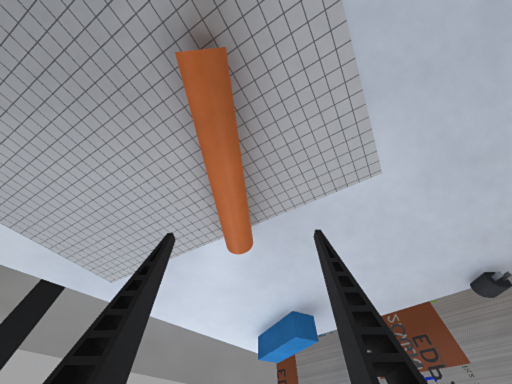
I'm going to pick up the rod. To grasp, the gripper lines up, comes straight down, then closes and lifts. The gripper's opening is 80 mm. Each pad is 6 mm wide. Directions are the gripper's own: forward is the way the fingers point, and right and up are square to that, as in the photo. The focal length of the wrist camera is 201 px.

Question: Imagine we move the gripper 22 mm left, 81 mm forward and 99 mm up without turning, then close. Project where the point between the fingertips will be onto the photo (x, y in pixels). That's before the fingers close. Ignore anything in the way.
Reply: [203, 21]

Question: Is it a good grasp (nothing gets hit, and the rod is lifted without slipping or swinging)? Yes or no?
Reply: No

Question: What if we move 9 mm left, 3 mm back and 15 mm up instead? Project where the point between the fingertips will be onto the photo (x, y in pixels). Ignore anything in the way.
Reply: [223, 219]

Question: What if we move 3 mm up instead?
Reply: [242, 230]

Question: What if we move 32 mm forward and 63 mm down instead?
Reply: [250, 255]

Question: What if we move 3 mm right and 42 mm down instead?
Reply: [253, 275]

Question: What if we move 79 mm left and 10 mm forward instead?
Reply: [116, 225]

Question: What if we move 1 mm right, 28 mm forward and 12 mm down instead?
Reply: [248, 216]

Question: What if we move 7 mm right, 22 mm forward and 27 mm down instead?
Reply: [256, 236]

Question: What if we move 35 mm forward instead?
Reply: [246, 197]
